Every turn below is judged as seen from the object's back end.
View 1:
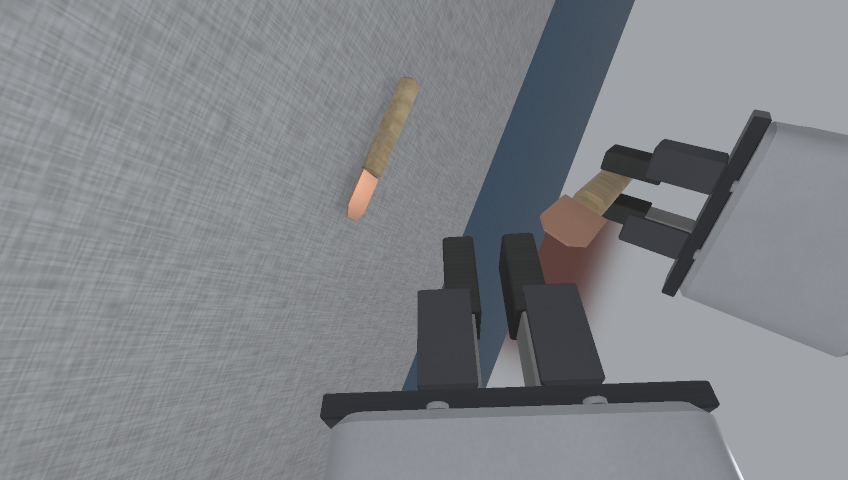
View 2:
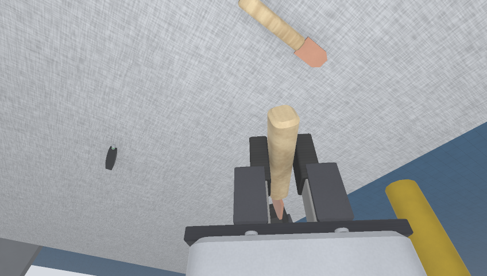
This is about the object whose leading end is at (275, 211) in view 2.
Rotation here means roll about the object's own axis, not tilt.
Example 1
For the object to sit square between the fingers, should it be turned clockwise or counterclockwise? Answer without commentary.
clockwise
